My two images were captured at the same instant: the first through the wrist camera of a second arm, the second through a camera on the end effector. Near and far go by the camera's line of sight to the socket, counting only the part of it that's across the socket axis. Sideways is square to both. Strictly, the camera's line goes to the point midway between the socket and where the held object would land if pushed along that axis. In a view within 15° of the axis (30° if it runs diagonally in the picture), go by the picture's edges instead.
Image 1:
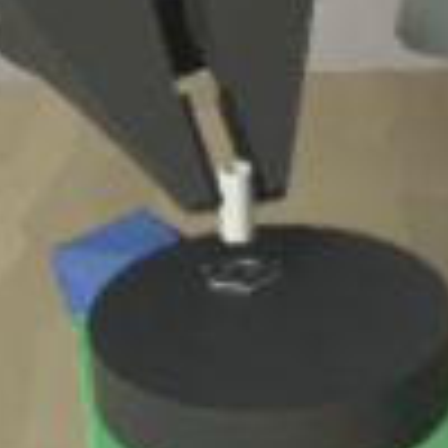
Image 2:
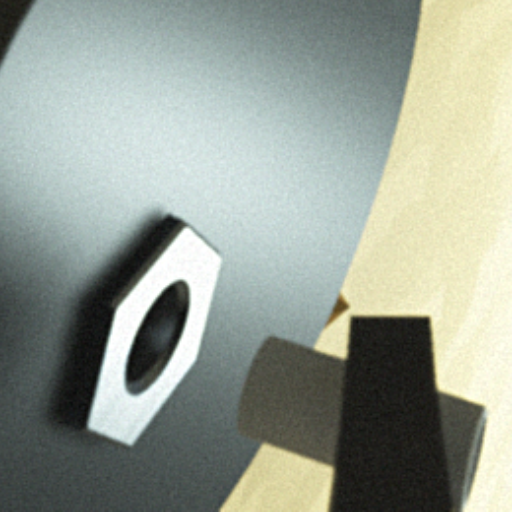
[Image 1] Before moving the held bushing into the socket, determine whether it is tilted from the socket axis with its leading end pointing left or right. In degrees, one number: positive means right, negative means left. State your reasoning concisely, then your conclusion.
Leading end at (238, 233)
10 mm back along its center line: (236, 188)
If it were straight, that would be at (234, 186)
The difference has a component of 1.2 px right
At about 5.33 px/mm, that's 1.2 / 5.33 = 0.2 mm
Its tail end leans asin(0.2 / 10) = 1° that way, so its leading end points left
=> -1
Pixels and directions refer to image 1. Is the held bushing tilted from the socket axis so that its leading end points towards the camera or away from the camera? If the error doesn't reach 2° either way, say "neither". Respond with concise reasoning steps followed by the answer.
If it were straight, the held bushing would be seen about 63° from end-on
It's seen about 57° from end-on
Its tail end leans 63 - 57 = 6° towards the camera, so its leading end points away from the camera
=> away
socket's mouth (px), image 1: (242, 268)
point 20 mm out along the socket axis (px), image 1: (234, 173)
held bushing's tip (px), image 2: (257, 384)
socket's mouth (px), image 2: (159, 336)
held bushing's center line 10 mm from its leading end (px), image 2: (406, 435)
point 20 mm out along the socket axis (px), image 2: (437, 467)
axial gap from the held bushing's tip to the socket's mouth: 7.5 mm
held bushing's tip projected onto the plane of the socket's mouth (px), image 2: (159, 338)
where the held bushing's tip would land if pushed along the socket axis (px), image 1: (241, 268)
